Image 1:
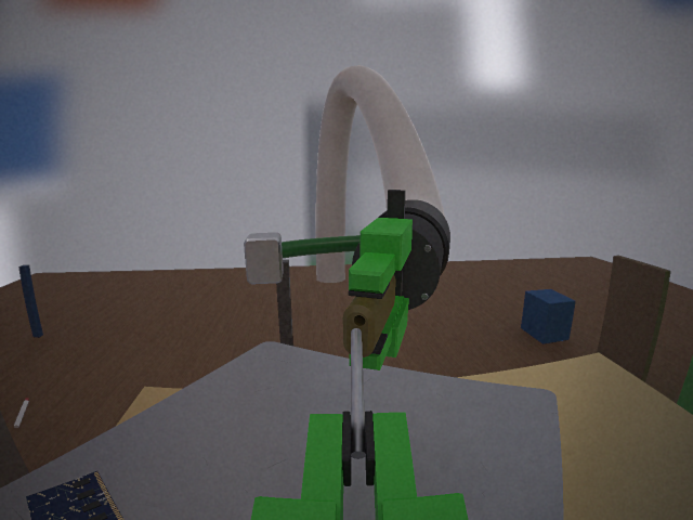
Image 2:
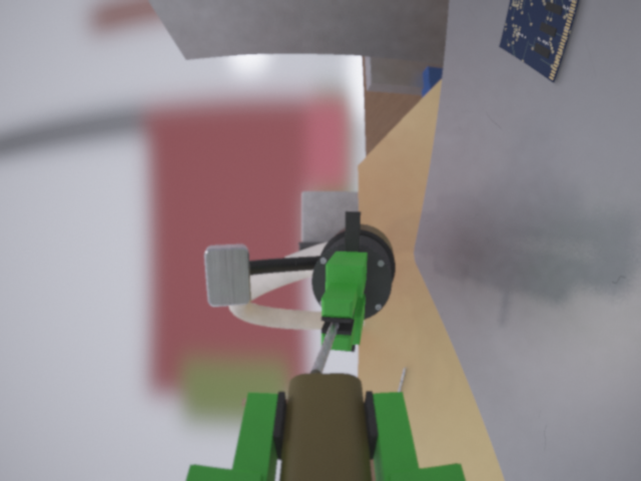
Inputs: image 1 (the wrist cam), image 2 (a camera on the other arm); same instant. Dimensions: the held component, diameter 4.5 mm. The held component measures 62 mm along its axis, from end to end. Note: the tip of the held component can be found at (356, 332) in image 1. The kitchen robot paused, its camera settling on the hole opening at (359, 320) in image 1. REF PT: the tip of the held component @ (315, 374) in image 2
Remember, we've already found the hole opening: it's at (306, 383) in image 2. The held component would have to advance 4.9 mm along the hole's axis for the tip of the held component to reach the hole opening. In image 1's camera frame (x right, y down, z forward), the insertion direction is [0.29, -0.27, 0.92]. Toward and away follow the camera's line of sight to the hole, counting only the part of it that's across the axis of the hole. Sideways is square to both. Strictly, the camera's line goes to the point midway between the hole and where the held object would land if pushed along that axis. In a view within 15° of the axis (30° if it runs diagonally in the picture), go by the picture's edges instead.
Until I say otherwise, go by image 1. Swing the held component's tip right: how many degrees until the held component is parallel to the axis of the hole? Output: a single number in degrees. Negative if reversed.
18.7
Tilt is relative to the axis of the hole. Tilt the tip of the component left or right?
Right
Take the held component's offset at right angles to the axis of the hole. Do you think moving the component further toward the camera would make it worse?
No
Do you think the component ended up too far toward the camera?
No
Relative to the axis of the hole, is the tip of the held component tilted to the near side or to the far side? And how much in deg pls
1.5 degrees to the near side
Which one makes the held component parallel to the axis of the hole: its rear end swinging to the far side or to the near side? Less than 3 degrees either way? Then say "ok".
ok
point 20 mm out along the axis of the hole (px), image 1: (346, 342)
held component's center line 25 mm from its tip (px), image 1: (357, 372)
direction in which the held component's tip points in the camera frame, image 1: [0.01, -0.44, 0.90]
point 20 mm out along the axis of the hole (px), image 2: (308, 348)
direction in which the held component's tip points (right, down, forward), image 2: [-0.18, 0.14, -0.97]
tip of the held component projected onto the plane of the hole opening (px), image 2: (315, 383)
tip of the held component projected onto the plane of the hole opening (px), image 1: (359, 327)
